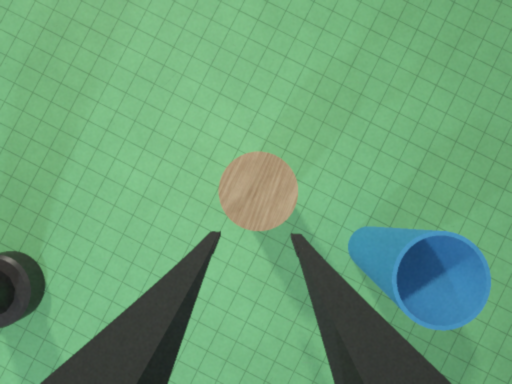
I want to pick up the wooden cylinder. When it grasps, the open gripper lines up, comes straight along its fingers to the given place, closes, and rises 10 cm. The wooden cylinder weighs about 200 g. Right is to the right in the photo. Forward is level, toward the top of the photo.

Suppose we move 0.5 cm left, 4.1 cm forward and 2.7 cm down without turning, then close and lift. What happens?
A finger hits the wooden cylinder on the way in.

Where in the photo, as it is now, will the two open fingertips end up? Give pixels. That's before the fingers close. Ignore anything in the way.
(220, 180) and (279, 181)
